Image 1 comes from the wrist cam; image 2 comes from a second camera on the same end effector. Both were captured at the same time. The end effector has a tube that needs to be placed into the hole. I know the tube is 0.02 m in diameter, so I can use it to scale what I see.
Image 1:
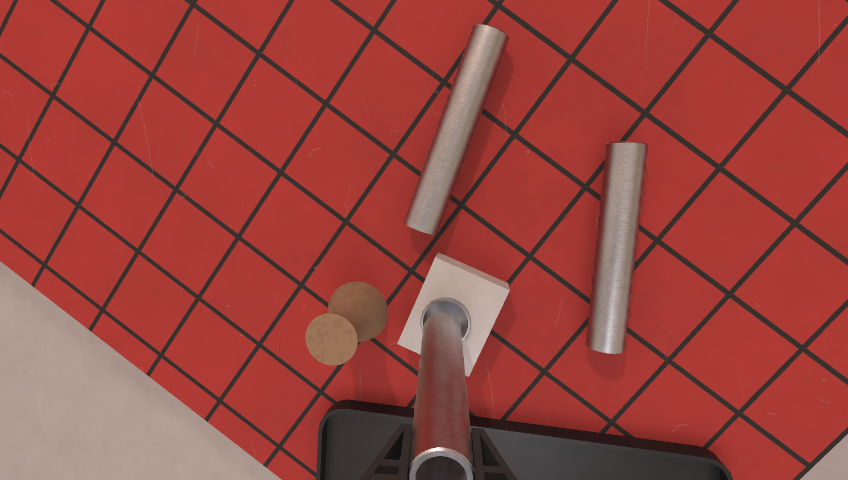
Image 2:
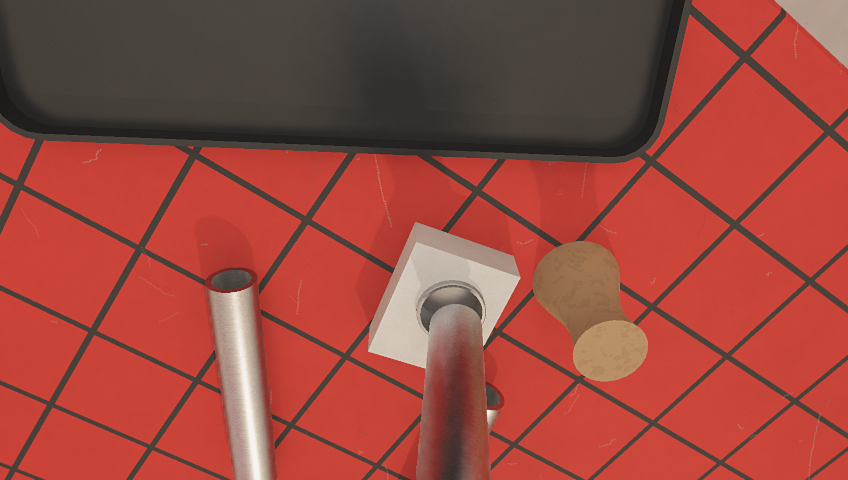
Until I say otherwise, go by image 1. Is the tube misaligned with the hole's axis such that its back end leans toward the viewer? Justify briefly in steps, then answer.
Leading end at (441, 330)
50 mm back along its center line: (441, 378)
If it were straight, that would be at (431, 368)
The difference has a component of 6.3 px away from the viewer
At about 2.25 px/mm, that's 6.3 / 2.25 = 2.8 mm
Its back end leans asin(2.8 / 50) = 3° that way, so its leading end points toward the viewer
So: No
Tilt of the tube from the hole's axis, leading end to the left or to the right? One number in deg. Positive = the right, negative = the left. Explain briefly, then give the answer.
Leading end at (441, 330)
50 mm back along its center line: (441, 378)
If it were straight, that would be at (431, 368)
The difference has a component of 12.3 px to the right
At about 2.39 px/mm, that's 12.3 / 2.39 = 5.1 mm
Its back end leans asin(5.1 / 50) = 6° that way, so its leading end points to the left
So: -6
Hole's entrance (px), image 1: (445, 323)
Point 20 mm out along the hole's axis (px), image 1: (442, 335)
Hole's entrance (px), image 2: (451, 314)
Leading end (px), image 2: (455, 327)
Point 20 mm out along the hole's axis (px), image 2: (455, 344)
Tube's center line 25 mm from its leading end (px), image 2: (455, 364)
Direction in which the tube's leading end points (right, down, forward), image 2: [0.05, -0.38, 0.92]
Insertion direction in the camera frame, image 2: [-0.04, -0.45, 0.89]
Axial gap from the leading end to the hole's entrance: 10.1 mm
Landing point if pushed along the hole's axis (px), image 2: (453, 312)
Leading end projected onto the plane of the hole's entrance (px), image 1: (443, 324)
